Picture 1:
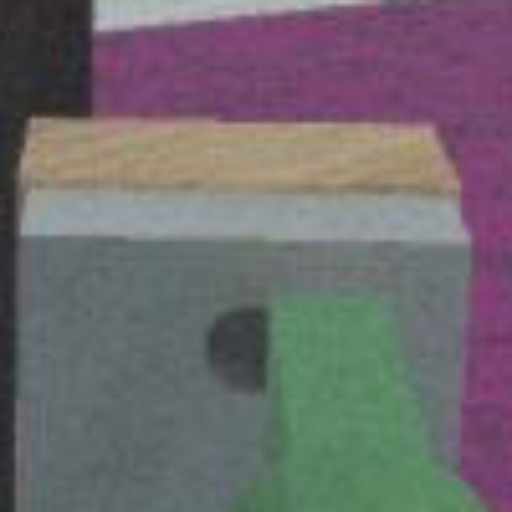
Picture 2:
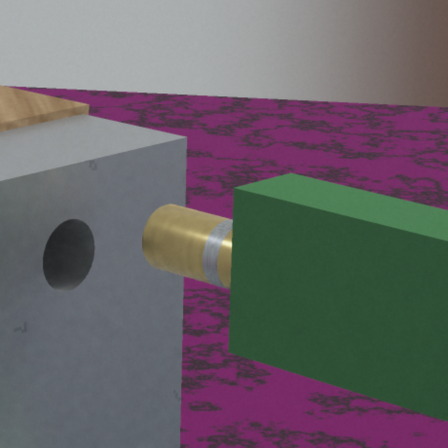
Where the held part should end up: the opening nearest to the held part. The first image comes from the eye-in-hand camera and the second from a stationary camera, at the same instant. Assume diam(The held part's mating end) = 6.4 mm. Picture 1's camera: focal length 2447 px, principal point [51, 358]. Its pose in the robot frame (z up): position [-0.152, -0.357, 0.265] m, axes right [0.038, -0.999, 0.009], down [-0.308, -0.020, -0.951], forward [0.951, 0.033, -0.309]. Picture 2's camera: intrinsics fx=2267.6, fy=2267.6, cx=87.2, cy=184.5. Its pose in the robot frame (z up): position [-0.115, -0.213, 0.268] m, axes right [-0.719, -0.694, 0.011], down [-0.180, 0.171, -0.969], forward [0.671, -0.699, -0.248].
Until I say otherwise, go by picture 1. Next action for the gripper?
Move the held part 4.9 mm to the left and 1.9 mm away from the viewer. Then push it straight in.
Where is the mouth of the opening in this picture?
[249, 350]
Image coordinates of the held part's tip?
[313, 349]
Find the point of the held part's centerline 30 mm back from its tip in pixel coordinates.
[339, 494]
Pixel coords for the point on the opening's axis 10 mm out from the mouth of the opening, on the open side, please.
[254, 390]
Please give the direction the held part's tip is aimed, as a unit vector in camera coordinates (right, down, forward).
[0.05, -0.31, 0.95]
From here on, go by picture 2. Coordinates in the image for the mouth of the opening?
[69, 255]
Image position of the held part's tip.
[163, 235]
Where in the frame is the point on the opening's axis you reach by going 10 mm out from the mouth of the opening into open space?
[144, 276]
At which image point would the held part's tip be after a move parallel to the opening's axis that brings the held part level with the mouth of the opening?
[100, 219]
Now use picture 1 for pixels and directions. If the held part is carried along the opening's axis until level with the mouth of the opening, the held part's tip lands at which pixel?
[306, 317]
